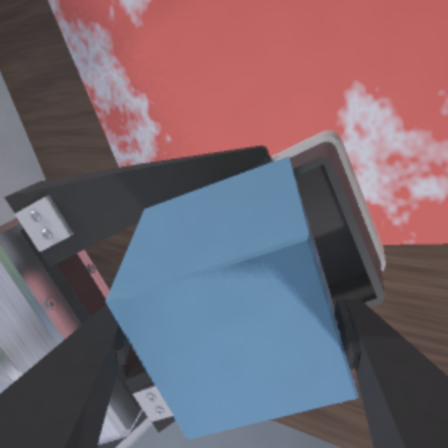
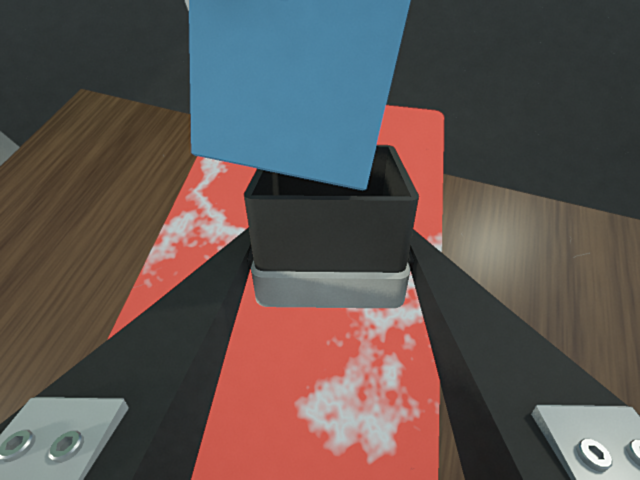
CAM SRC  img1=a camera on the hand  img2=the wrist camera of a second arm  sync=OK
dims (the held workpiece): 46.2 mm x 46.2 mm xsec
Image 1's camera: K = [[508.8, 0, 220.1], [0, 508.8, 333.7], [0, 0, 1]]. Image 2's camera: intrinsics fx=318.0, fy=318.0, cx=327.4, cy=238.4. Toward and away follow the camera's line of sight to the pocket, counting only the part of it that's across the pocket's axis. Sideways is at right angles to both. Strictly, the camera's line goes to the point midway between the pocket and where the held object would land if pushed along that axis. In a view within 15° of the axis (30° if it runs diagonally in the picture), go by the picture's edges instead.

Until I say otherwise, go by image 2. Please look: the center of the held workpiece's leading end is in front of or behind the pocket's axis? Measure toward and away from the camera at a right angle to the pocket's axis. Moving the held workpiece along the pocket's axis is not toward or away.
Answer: in front
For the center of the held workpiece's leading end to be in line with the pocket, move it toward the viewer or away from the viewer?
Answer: away
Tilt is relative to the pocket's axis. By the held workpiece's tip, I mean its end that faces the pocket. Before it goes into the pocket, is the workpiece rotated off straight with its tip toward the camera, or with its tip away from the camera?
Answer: It's rotated with its tip toward the camera.
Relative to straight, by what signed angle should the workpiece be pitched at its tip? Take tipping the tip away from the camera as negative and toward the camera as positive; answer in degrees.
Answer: -7°
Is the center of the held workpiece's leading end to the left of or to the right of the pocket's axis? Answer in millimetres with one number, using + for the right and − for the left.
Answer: -12
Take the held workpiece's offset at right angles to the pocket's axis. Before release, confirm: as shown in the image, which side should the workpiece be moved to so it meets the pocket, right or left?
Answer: Right
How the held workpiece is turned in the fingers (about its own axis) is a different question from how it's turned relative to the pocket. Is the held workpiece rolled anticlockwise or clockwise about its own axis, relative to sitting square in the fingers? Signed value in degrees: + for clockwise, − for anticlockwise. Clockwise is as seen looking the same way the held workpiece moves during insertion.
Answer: -21
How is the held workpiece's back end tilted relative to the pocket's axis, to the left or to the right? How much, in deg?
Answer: 10° right
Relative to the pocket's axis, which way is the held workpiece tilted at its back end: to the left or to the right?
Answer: right
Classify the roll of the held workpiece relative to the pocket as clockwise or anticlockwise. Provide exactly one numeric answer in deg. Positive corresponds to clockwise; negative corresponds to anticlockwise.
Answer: 7
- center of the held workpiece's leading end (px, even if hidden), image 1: [240, 249]
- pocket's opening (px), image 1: [283, 261]
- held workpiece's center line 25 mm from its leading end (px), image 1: [239, 287]
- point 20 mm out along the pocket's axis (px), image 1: [275, 285]
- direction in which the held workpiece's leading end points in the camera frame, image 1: [0.04, -0.57, 0.82]
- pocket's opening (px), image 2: [331, 166]
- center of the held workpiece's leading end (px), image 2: [296, 156]
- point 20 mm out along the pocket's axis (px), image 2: [332, 107]
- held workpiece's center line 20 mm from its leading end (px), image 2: [305, 89]
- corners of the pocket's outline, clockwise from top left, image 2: [275, 145], [388, 146], [411, 196], [251, 195]
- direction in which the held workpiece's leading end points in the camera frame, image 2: [-0.17, 0.88, 0.44]
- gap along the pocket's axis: 7 mm
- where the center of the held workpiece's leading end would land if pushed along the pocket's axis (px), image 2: [297, 176]
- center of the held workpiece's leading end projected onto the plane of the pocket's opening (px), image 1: [244, 242]
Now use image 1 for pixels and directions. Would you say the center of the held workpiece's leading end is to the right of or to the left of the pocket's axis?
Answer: left
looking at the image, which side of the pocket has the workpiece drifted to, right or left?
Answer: left
